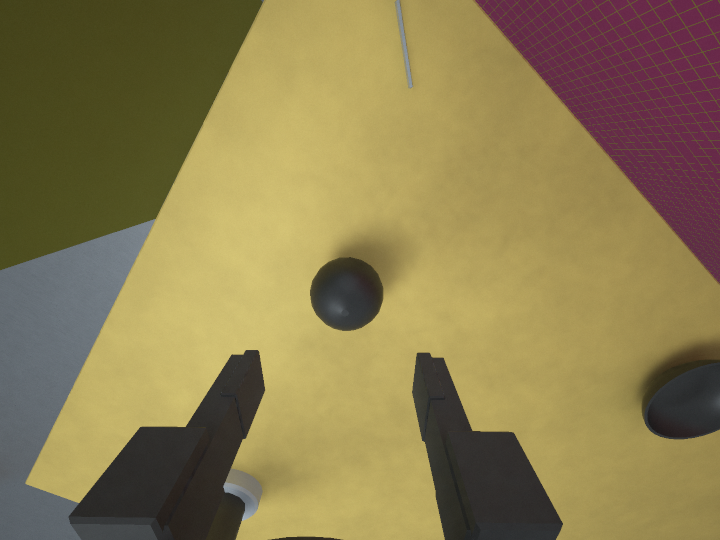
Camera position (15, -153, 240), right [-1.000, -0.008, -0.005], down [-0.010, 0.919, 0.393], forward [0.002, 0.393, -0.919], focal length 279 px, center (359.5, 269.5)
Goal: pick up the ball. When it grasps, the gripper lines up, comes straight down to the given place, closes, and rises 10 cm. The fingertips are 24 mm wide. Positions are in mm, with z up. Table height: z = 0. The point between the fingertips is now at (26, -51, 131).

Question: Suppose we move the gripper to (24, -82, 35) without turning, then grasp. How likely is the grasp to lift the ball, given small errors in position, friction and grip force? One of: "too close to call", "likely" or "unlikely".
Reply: unlikely
